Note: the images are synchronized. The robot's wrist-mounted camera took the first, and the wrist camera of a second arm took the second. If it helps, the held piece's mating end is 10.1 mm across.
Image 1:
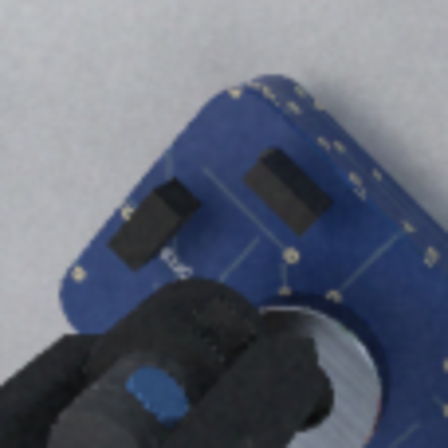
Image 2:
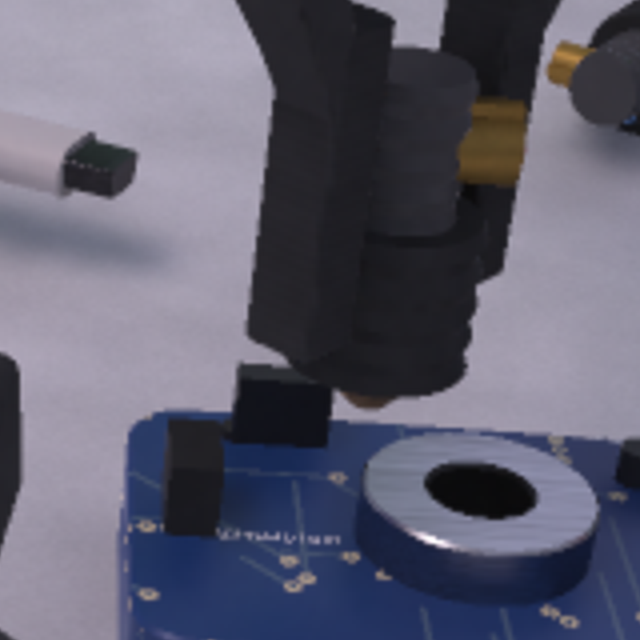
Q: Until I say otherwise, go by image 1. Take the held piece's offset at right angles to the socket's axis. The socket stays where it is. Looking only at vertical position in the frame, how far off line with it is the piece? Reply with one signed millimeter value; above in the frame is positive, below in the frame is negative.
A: +11.3 mm
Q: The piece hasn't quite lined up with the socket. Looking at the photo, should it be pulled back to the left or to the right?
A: It should be pulled back to the right.
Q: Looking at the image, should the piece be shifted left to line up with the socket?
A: No
